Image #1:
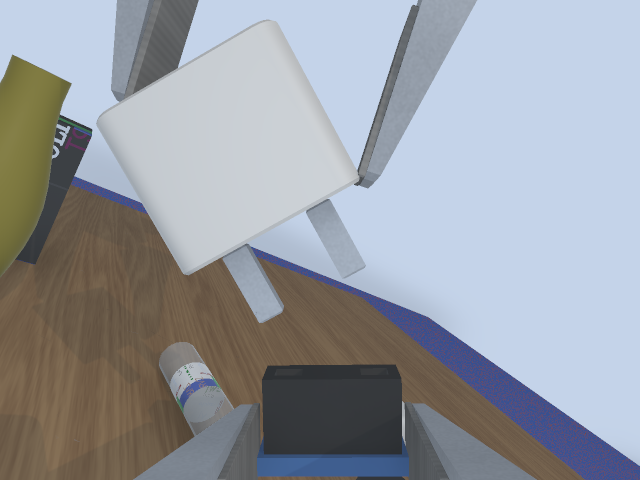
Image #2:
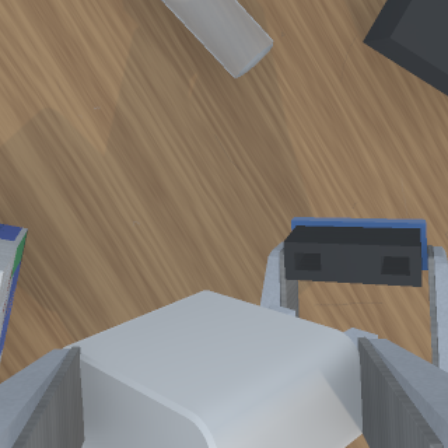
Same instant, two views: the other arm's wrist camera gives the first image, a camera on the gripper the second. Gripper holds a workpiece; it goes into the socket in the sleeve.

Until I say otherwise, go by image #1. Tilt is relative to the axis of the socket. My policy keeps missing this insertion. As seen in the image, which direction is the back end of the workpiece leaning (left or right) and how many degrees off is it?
Left, 27.9 degrees
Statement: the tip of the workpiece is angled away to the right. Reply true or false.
true
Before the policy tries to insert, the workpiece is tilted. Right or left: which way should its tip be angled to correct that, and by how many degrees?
Left, 27.9 degrees
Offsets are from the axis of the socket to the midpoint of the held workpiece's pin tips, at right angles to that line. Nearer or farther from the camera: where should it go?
farther
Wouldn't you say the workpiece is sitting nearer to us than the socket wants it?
Yes
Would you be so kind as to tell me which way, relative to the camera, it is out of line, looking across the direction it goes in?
Toward the camera
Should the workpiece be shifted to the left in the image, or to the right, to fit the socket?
It should be shifted to the right.
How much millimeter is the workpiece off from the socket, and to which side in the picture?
4 mm to the left
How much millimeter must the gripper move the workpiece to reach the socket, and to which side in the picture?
4 mm to the right
